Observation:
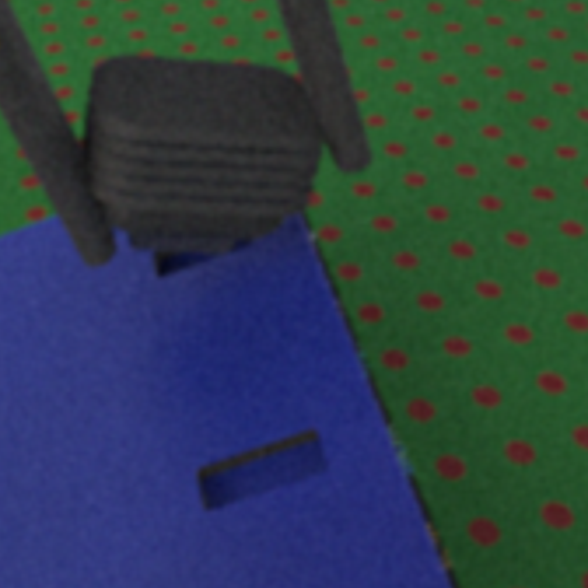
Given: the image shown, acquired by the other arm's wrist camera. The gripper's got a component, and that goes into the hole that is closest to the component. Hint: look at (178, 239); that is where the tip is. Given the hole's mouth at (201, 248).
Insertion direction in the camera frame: [0.34, 0.75, 0.57]
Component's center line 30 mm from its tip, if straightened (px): (131, 139)
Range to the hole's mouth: 24.0 cm
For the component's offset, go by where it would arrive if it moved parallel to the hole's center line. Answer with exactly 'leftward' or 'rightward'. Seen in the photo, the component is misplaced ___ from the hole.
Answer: leftward
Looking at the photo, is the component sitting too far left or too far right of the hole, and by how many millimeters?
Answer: Too far left, 4 mm
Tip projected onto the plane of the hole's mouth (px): (194, 273)
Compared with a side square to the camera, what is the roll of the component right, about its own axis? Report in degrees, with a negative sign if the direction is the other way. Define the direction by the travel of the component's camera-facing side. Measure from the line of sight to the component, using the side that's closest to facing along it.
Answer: 16
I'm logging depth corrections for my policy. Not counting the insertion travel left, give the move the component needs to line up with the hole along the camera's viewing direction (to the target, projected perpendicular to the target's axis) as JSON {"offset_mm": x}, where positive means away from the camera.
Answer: {"offset_mm": 7}
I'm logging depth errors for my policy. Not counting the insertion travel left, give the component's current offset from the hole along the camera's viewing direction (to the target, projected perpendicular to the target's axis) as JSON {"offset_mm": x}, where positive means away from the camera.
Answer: {"offset_mm": -7}
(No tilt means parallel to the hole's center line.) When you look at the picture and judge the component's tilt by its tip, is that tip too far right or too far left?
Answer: The tip is too far left.
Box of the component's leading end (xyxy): [127, 226, 230, 253]
